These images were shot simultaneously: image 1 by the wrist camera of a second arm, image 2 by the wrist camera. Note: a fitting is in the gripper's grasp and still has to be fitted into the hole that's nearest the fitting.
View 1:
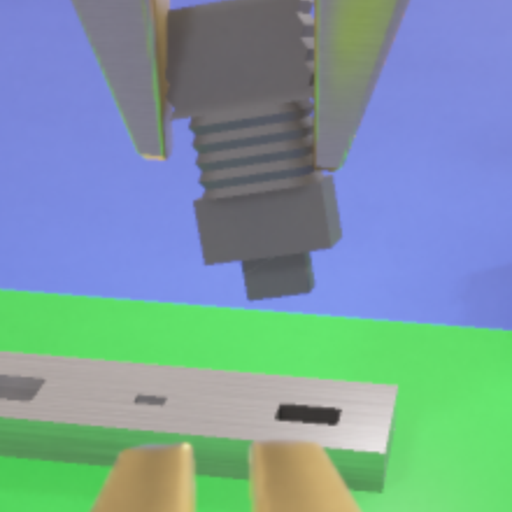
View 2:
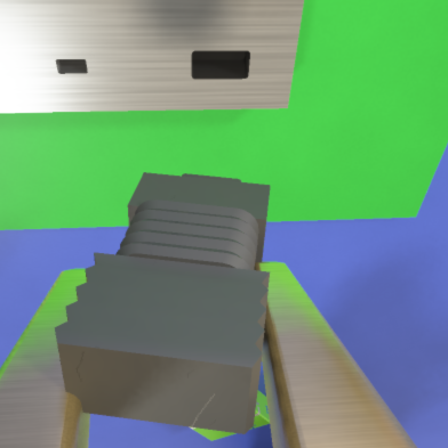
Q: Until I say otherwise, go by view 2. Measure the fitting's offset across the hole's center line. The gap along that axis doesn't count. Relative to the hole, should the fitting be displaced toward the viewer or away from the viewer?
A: Toward the viewer
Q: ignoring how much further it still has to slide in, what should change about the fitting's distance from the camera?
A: make it closer
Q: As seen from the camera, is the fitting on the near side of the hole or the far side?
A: far
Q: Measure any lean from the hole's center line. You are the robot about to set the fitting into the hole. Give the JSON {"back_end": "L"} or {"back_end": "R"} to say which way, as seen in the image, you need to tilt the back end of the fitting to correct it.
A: {"back_end": "R"}
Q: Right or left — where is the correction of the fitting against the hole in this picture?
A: Right
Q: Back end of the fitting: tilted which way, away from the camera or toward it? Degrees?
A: Toward the camera, 15°
